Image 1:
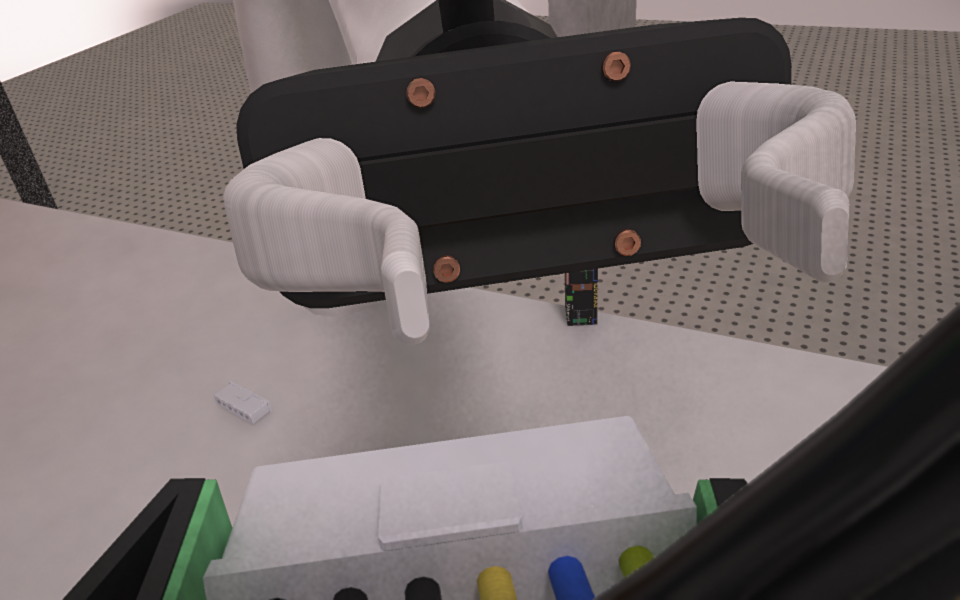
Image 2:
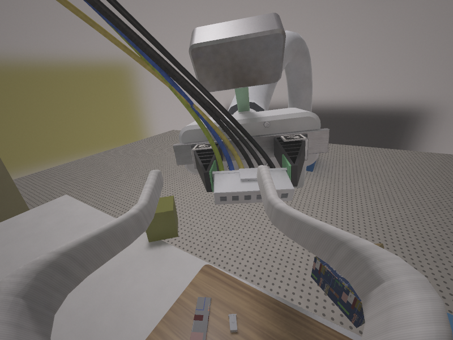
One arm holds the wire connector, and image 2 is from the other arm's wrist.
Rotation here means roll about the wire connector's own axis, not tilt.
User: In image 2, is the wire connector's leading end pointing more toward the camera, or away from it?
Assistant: toward

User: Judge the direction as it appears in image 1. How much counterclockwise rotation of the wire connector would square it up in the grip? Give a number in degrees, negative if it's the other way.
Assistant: -6

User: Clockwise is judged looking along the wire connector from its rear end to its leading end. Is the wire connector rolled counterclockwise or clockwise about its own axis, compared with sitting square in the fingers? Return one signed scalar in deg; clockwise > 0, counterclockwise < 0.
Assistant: -6

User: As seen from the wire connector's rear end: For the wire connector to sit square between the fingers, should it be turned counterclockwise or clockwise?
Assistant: clockwise

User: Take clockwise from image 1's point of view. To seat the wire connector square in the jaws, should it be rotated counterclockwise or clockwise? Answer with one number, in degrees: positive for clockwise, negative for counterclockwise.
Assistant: 6
